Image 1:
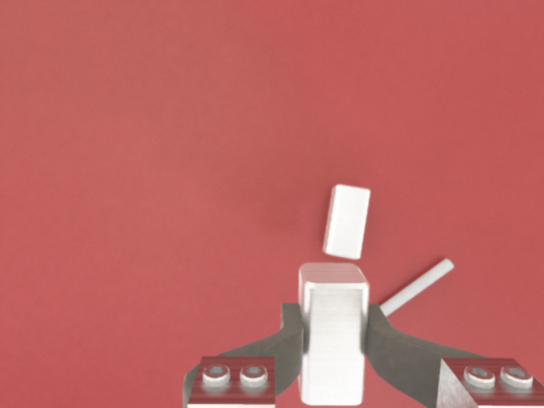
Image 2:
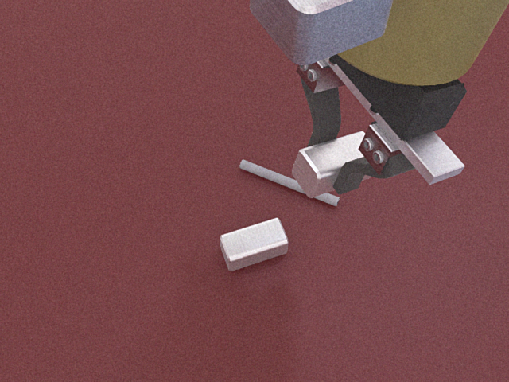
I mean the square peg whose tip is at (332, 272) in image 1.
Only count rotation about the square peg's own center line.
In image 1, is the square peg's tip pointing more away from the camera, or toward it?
Toward

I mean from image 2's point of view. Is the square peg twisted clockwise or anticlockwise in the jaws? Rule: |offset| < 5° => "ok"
ok
